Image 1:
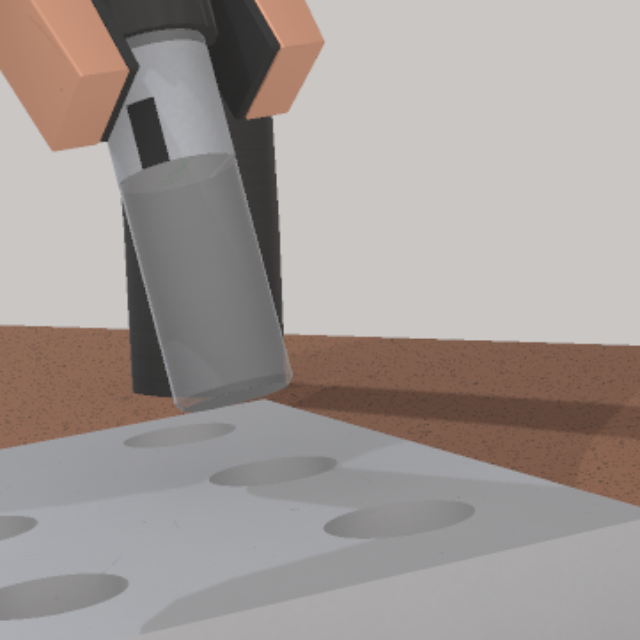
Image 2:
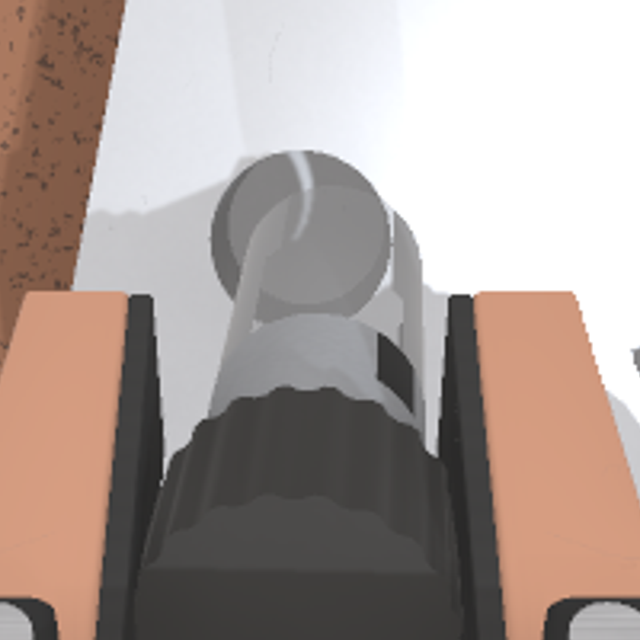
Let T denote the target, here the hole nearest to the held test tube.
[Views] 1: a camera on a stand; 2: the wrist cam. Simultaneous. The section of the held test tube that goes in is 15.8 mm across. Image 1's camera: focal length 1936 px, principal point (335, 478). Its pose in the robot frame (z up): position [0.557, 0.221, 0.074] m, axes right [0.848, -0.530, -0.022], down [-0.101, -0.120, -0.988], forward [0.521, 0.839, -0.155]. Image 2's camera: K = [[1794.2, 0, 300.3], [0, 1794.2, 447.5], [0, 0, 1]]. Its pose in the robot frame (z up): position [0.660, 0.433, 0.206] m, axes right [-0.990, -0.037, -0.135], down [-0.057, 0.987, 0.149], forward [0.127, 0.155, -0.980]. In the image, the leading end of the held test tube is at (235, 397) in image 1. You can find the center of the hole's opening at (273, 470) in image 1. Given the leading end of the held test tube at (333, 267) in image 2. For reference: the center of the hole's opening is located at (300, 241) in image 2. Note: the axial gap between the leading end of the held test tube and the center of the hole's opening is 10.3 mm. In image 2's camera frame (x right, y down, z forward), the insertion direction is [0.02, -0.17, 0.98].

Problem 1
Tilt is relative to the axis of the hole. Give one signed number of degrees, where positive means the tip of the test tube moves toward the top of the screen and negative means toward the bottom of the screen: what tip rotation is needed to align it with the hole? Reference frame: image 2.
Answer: -16

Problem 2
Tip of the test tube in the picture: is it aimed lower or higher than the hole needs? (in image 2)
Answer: higher

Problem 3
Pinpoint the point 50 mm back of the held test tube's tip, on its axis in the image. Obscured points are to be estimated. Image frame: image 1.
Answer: (141, 33)

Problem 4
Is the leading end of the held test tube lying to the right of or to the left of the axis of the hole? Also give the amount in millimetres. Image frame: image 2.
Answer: Right, 3 mm

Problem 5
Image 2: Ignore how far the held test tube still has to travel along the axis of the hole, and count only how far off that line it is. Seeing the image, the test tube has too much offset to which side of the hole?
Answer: The right

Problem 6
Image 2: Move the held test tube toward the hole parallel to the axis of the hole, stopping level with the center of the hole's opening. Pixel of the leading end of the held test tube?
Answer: (334, 258)

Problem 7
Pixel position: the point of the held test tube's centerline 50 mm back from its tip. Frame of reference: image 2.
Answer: (304, 540)

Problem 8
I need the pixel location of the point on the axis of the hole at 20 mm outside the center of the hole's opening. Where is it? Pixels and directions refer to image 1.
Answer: (252, 321)

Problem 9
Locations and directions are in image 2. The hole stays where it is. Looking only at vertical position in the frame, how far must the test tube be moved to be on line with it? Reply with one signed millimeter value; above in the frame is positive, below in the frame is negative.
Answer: +2 mm

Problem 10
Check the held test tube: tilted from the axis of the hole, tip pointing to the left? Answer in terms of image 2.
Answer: No

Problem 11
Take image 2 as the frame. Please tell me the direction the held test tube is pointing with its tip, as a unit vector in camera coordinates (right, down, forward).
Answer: [0.05, -0.44, 0.89]

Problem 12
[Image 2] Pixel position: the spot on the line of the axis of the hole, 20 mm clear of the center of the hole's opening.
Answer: (295, 256)

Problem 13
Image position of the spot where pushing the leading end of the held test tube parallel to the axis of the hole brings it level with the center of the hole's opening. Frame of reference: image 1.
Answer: (246, 474)
